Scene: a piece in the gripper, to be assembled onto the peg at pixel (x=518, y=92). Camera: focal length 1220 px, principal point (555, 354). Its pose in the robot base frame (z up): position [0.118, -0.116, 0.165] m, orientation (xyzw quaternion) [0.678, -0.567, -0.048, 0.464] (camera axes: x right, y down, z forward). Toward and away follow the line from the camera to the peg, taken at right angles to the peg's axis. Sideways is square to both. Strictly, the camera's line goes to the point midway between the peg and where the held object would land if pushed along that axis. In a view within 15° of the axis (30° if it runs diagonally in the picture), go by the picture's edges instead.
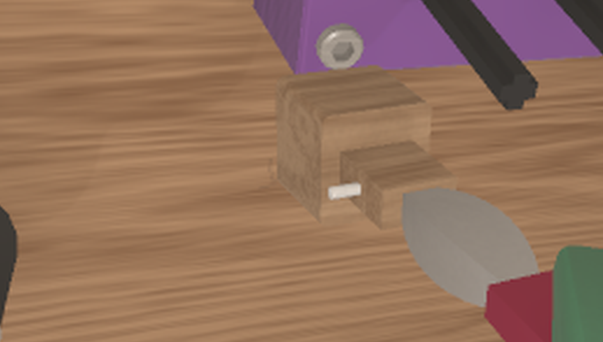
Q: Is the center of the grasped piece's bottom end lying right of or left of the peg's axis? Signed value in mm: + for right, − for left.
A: -21.5
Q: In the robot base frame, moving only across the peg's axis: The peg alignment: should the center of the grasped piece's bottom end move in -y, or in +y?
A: -y
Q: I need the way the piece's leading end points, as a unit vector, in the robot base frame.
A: [-0.21, 0.04, -0.98]
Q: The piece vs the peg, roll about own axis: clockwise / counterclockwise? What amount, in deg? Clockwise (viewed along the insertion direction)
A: Counterclockwise, 1°
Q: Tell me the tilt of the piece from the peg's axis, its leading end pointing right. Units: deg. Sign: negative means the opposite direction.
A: -11
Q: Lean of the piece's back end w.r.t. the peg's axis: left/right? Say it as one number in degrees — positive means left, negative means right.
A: -11
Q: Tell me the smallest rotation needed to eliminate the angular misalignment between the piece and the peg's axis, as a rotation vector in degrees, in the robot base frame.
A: [-3, -12, 0]
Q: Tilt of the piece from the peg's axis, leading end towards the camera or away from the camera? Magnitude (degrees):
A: Away, 7°
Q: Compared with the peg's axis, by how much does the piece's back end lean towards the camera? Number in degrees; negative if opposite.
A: 7
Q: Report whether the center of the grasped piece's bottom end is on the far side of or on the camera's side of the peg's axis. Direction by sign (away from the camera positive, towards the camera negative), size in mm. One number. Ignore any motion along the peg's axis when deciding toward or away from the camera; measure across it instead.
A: -17.6
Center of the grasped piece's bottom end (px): (328, 123)
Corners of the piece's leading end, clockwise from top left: (275, 75), (381, 63), (376, 166), (275, 182)
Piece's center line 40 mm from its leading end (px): (510, 283)
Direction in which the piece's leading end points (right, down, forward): [-0.56, -0.51, 0.65]
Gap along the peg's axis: 3.7 mm
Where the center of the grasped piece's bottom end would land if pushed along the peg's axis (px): (317, 105)
